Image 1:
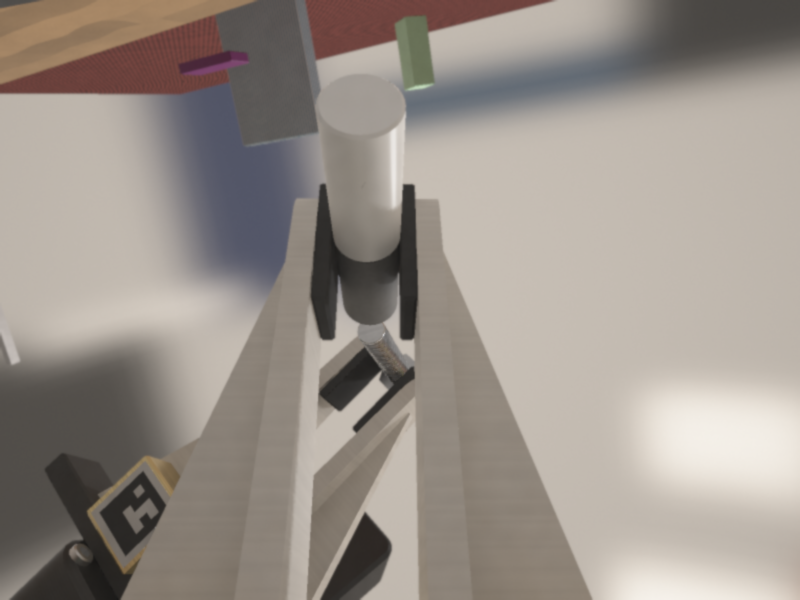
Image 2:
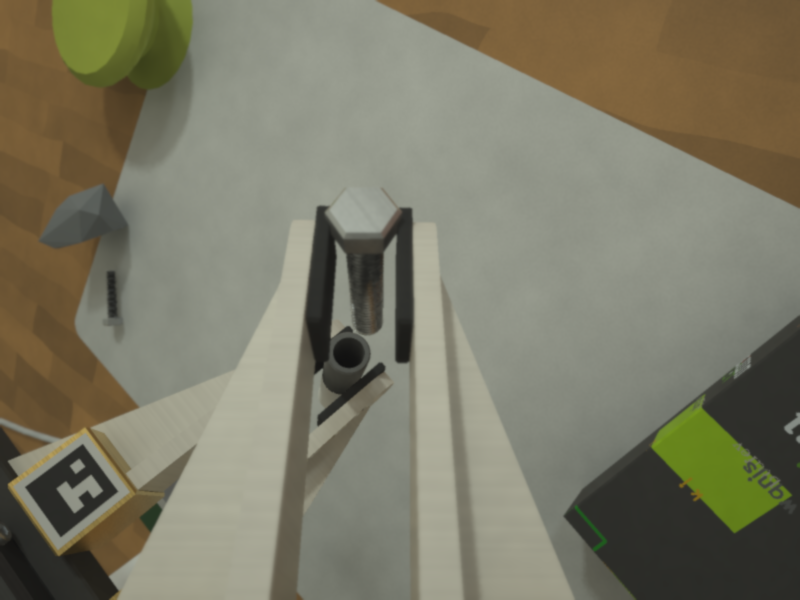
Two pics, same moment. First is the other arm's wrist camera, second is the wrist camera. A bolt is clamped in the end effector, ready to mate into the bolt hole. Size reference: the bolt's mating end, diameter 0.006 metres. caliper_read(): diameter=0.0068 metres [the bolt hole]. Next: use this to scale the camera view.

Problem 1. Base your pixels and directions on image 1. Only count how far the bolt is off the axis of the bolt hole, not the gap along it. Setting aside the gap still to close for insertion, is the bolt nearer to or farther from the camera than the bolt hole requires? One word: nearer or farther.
farther

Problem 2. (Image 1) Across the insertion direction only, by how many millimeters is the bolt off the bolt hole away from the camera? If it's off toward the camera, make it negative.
+2.3 mm

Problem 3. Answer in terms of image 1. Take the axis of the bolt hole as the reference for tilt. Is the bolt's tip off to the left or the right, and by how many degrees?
The left, 13°

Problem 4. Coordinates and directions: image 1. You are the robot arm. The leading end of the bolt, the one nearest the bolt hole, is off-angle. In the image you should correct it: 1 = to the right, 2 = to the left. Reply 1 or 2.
1

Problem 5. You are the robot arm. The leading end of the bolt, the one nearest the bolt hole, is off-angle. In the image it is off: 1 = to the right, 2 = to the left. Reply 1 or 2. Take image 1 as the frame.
2
